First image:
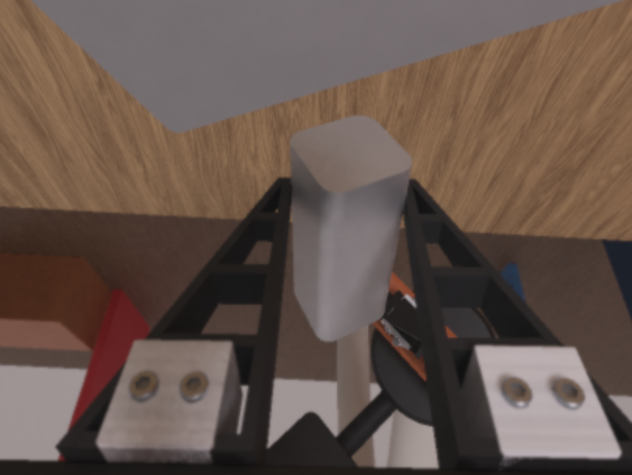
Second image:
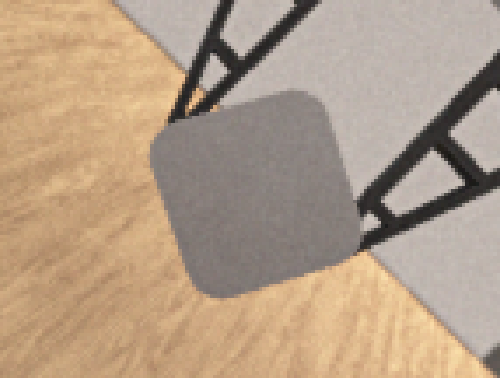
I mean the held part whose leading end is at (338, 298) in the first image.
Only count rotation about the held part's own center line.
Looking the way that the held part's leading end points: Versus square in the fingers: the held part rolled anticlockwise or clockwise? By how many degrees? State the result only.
Anticlockwise, 28°
